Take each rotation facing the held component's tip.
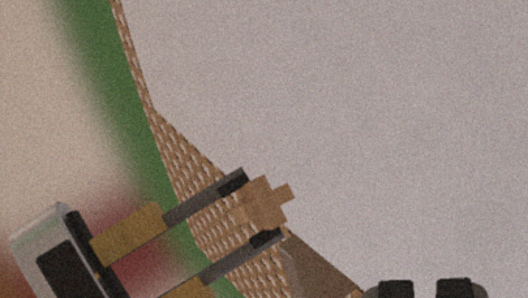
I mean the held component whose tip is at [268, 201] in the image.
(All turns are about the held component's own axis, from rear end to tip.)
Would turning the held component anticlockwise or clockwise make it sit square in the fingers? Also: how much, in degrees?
anticlockwise, 6 degrees
